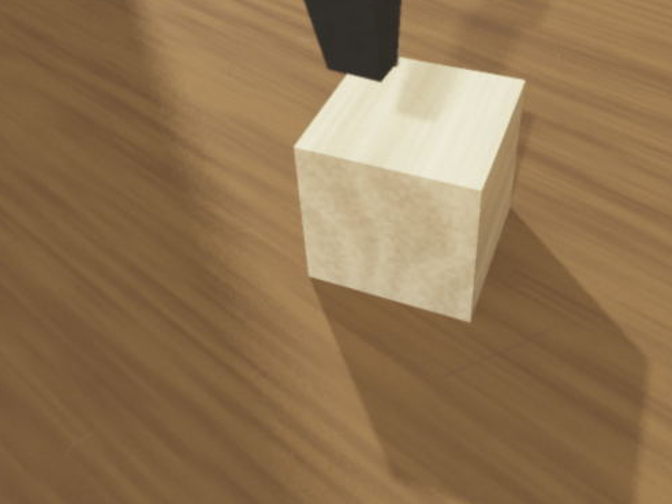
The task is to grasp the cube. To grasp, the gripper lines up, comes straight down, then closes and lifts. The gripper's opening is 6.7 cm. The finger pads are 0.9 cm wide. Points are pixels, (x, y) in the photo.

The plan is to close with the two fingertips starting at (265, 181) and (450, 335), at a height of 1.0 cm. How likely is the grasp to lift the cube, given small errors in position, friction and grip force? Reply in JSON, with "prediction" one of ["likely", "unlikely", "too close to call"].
{"prediction": "unlikely"}
